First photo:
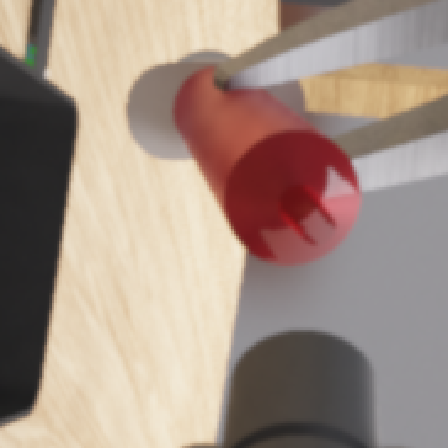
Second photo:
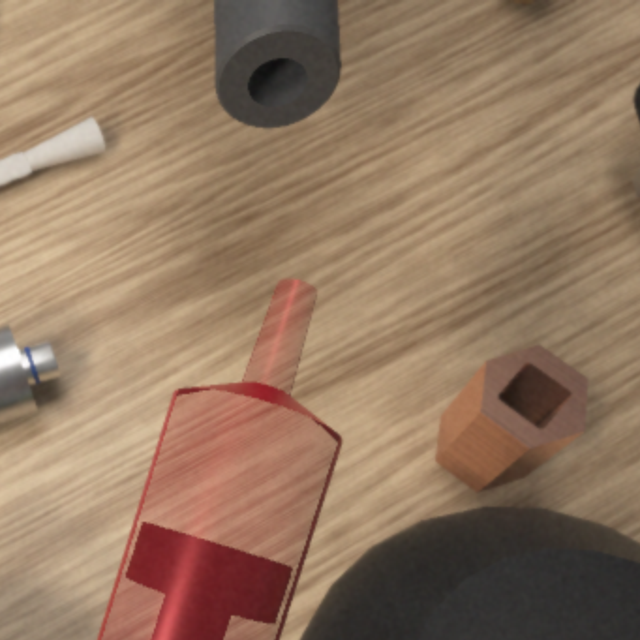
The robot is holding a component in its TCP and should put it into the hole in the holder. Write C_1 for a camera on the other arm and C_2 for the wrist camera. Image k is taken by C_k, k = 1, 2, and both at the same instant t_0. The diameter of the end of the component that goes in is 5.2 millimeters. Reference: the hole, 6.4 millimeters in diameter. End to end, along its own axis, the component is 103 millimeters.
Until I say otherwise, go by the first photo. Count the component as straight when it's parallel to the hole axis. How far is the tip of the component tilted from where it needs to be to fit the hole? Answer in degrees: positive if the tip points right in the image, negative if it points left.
+14°
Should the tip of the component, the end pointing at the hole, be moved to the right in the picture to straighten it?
No
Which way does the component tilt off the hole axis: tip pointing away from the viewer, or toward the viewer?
Toward
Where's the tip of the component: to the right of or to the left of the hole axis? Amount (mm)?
Right, 1 mm
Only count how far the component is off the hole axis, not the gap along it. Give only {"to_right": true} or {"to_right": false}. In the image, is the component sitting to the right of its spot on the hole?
{"to_right": true}
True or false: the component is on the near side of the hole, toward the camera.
True
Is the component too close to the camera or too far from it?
Too close
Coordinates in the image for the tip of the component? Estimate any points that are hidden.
[318, 227]
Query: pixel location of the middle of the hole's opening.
[303, 385]
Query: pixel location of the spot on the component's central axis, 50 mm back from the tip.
[248, 145]
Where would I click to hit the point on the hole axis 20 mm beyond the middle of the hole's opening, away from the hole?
[308, 261]
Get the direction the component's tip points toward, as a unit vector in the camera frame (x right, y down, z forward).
[0.26, 0.19, -0.95]
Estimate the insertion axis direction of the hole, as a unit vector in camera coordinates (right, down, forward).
[0.02, 0.46, -0.89]
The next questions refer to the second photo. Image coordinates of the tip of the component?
[297, 287]
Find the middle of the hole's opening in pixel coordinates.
[277, 83]
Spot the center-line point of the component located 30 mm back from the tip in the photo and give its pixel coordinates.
[209, 568]
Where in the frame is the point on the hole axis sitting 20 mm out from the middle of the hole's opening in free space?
[282, 247]
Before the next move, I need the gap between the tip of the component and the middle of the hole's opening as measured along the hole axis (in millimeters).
25 mm
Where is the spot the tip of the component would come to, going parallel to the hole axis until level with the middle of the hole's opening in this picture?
[289, 76]
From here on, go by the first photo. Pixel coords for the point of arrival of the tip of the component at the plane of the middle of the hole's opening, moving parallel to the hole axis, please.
[314, 375]
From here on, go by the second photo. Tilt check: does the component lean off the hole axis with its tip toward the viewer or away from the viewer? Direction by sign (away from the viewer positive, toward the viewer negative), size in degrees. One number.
-10
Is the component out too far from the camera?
No
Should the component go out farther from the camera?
Yes
